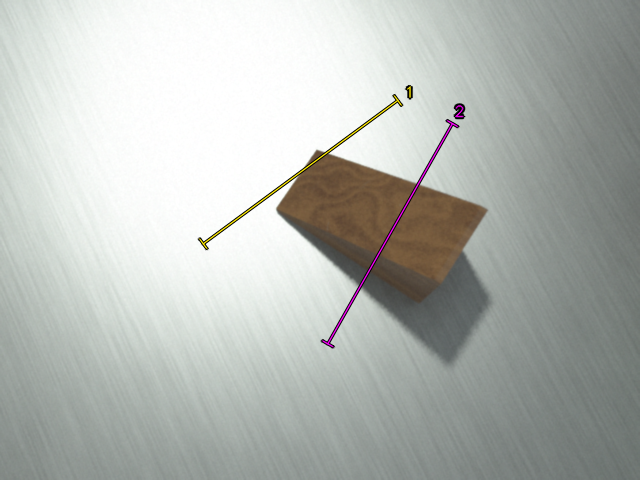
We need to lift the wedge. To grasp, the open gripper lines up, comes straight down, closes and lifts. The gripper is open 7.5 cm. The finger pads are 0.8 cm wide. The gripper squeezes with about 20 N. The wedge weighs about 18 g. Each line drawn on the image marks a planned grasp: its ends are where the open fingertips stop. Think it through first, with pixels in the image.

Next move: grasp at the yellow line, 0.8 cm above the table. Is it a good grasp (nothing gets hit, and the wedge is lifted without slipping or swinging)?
Open fingertips: (203, 243) and (397, 100)
Way in: clear.
The fingers overlap it by 0.2 cm from their tips.
They meet a corner or a slope.
That's too steep for friction to hold.
Answer: No
